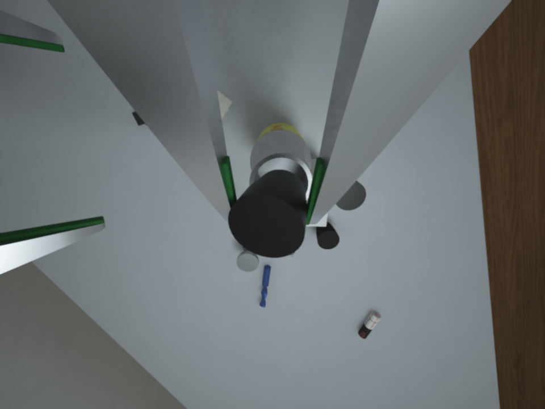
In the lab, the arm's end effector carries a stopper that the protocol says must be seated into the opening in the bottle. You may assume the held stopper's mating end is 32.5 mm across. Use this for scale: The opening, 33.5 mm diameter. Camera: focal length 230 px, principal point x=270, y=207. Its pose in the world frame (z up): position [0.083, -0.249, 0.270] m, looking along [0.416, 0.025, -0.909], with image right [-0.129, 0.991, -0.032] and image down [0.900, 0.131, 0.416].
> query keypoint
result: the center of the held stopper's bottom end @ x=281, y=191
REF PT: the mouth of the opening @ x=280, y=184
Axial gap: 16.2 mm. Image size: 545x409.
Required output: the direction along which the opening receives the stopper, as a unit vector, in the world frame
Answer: [0.00, 0.00, -1.00]
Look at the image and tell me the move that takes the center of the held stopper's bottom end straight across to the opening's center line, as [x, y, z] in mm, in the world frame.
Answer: [1.5, 0.2, 0.0]
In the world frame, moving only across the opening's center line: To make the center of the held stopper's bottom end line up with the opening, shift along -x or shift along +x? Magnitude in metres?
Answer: 0.0015 m +x
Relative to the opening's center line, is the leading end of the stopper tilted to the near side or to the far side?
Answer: Near side
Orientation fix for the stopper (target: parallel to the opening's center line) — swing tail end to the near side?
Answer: Yes
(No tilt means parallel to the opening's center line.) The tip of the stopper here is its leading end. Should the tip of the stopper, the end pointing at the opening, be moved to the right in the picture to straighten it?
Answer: No
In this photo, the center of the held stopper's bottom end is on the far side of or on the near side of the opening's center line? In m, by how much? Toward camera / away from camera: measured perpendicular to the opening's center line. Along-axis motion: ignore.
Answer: 0.0015 m to the near side
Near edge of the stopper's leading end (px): x=279, y=169
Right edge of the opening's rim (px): x=308, y=184
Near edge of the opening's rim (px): x=280, y=157
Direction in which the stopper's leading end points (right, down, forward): [0.25, -0.54, 0.81]
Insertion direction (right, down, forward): [0.03, -0.42, 0.91]
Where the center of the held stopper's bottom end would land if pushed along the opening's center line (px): x=281, y=182
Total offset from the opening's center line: 0.0015 m
